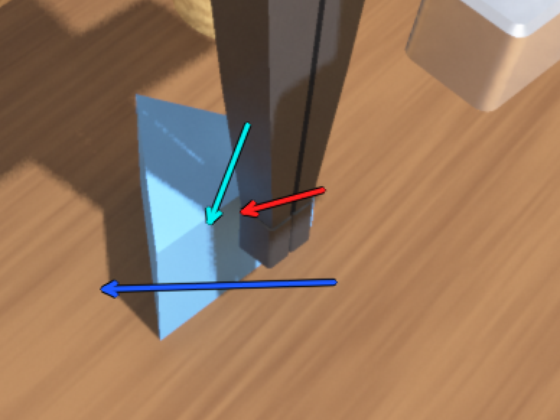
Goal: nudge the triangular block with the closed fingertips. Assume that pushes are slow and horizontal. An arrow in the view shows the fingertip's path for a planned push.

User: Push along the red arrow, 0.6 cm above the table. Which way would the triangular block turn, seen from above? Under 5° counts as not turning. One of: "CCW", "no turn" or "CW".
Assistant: CW
